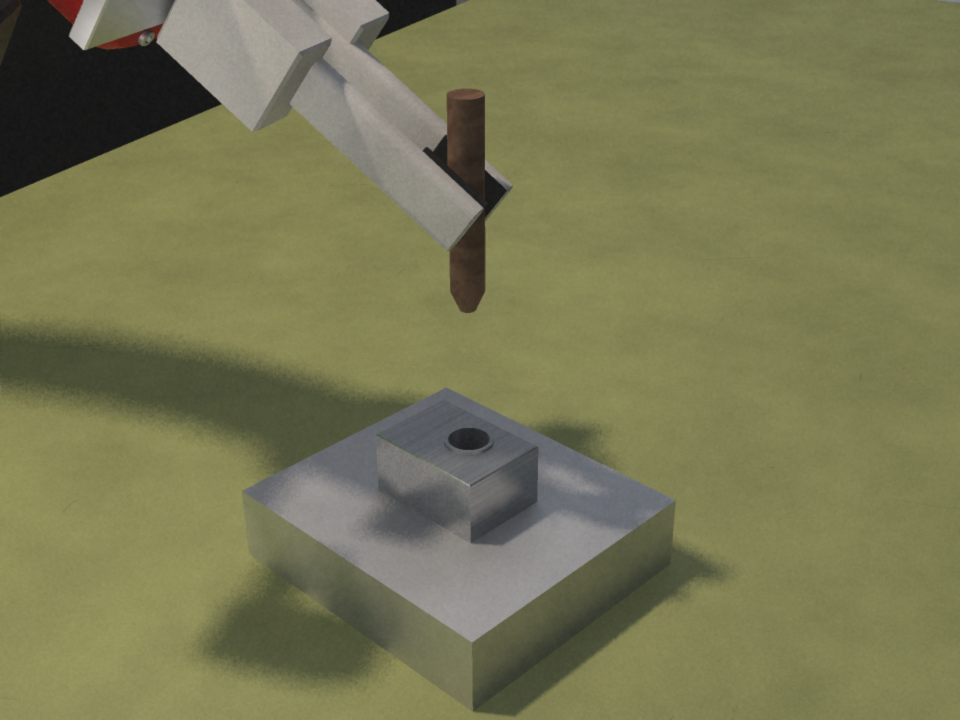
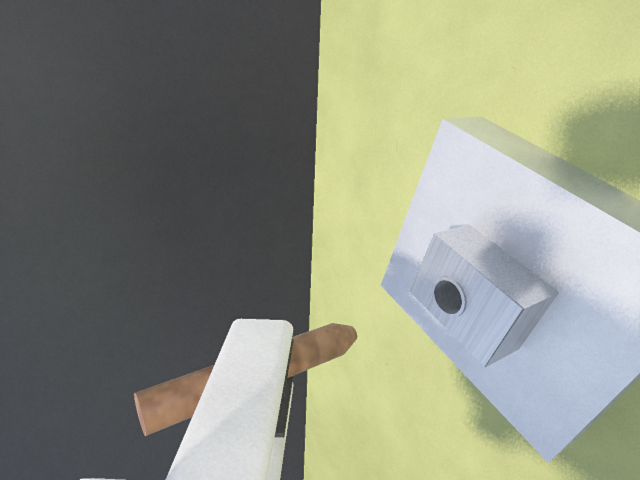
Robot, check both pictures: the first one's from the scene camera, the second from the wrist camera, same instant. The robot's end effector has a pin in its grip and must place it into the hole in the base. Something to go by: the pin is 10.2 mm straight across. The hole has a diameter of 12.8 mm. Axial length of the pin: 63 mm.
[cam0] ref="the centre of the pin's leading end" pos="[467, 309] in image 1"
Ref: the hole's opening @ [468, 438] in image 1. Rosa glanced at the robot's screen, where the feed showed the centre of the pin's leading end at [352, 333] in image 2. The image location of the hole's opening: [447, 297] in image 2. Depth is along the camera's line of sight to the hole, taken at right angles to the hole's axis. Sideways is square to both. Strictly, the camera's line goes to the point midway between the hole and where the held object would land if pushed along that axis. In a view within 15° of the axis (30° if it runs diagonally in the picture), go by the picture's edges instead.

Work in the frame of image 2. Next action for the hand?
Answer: It's lined up and straight, so guide it straight in.
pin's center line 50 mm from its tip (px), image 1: [466, 142]
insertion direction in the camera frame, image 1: [0.00, 0.88, 0.48]
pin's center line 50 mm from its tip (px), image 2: [195, 393]
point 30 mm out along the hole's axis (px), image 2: [386, 320]
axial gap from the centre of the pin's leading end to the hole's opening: 0.0440 m
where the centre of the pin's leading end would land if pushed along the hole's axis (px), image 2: [447, 297]
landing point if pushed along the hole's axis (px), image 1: [469, 438]
